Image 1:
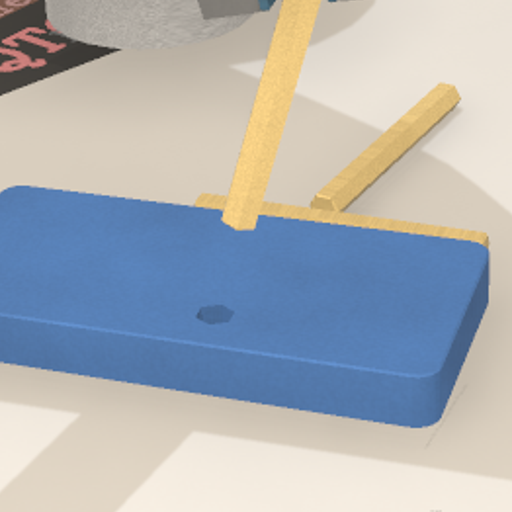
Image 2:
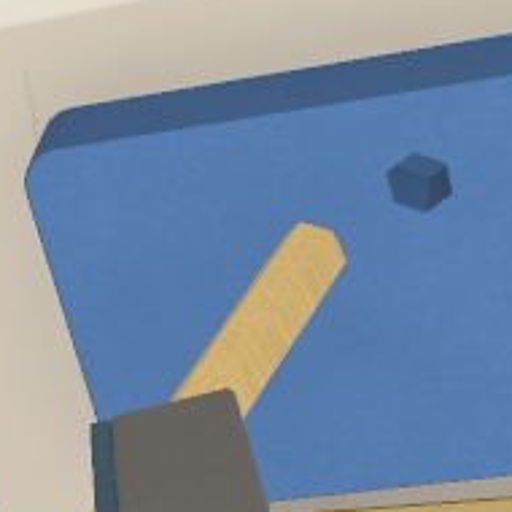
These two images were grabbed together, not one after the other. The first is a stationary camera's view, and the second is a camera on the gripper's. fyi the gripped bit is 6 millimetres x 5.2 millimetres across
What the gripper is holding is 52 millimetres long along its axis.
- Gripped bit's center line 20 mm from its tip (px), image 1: [269, 112]
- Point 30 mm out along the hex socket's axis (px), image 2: [395, 353]

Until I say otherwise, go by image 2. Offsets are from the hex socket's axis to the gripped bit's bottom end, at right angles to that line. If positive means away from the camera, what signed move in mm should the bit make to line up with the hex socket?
+4 mm
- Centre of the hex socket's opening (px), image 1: [215, 314]

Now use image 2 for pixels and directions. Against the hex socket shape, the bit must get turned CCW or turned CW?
CW
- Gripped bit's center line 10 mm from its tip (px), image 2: [271, 313]
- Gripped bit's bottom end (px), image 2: [315, 249]
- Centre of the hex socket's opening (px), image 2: [419, 182]

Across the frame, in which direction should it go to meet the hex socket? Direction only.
right

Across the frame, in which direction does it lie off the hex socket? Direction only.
left
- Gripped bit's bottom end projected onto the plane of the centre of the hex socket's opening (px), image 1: [242, 339]

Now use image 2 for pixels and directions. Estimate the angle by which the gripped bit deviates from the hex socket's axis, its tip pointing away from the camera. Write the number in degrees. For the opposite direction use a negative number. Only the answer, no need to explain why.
-6

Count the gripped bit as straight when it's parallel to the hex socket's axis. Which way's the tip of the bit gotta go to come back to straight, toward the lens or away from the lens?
Away
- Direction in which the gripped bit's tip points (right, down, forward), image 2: [0.44, -0.57, 0.69]
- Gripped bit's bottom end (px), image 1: [238, 221]
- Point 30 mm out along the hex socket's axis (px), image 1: [208, 149]
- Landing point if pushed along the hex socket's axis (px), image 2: [338, 135]
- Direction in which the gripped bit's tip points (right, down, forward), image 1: [-0.16, 0.84, 0.52]

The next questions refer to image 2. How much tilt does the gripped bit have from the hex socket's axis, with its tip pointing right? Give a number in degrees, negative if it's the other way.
14

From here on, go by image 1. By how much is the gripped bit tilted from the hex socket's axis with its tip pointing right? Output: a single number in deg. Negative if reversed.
-15

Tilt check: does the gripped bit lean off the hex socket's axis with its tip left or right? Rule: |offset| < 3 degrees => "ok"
Left

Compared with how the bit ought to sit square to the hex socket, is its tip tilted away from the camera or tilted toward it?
Away from the camera
